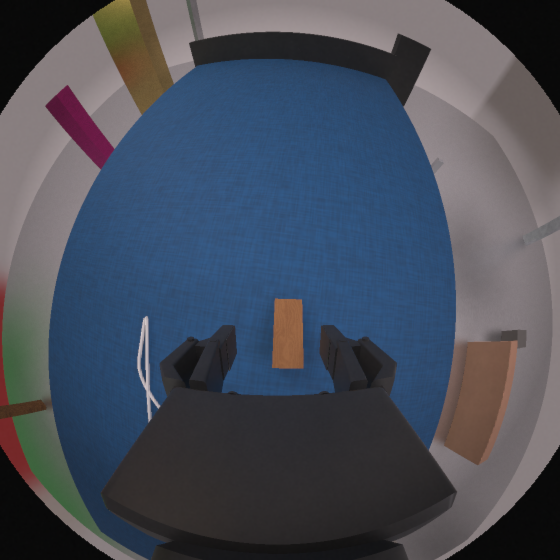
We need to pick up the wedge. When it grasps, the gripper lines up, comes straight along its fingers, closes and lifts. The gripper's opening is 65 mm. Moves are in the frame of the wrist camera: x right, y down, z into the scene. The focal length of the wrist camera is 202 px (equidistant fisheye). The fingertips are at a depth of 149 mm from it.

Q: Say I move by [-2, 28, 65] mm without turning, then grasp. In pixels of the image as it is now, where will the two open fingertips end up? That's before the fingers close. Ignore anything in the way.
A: [247, 347] and [306, 347]

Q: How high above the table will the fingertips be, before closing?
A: 14 mm

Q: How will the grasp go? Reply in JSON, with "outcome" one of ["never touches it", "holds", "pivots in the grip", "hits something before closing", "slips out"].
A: {"outcome": "holds"}

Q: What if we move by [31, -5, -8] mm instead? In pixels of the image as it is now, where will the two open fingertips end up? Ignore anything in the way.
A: [276, 336] and [362, 333]

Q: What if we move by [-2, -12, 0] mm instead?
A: [233, 325] and [318, 325]
